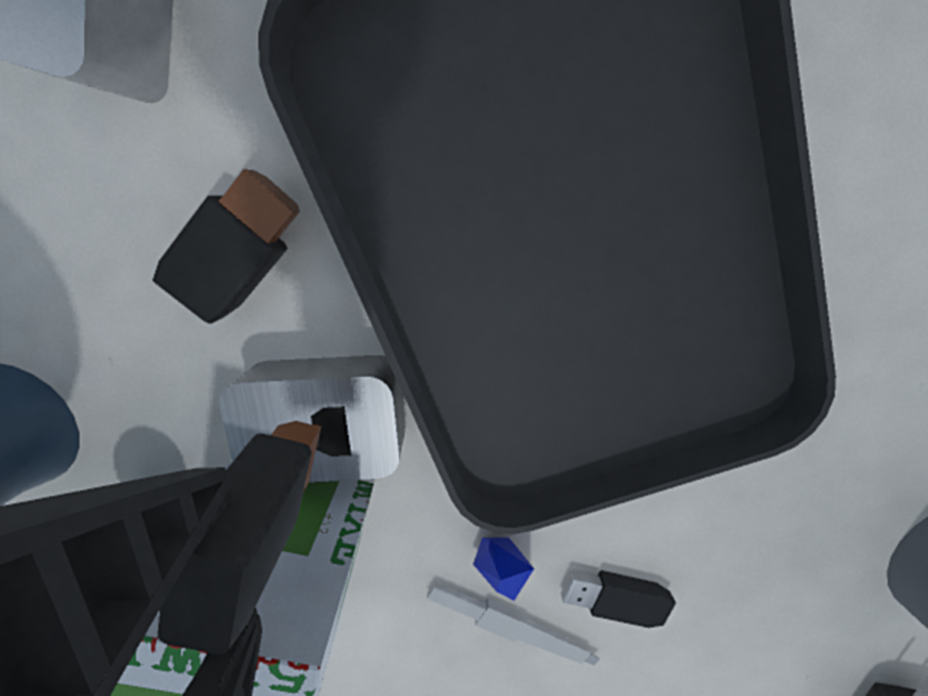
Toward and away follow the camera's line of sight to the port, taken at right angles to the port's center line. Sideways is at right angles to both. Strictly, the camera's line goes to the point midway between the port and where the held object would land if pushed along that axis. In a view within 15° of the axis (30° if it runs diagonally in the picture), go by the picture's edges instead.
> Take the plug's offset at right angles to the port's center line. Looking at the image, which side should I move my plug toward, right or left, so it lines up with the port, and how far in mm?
Right, 6.0 mm

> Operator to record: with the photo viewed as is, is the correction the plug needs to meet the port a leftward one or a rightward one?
Rightward

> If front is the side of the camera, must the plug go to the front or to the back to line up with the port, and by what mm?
To the back, 6.2 mm.

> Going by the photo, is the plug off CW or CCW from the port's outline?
It's off 19° CW.

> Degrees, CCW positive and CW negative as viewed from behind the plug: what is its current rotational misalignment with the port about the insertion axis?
-19°

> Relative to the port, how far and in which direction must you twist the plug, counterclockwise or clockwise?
Twist it 19° counterclockwise.
